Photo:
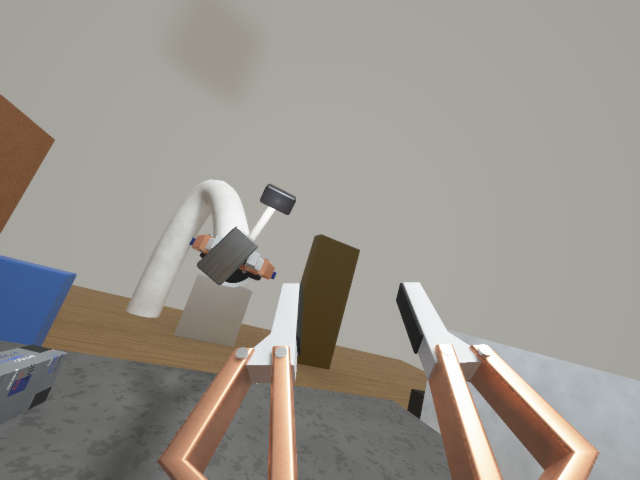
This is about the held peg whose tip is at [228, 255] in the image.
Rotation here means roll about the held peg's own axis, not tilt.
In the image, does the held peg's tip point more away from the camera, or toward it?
Toward
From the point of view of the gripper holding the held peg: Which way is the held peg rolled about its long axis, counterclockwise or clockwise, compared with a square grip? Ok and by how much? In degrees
Counterclockwise, 19.4 deg
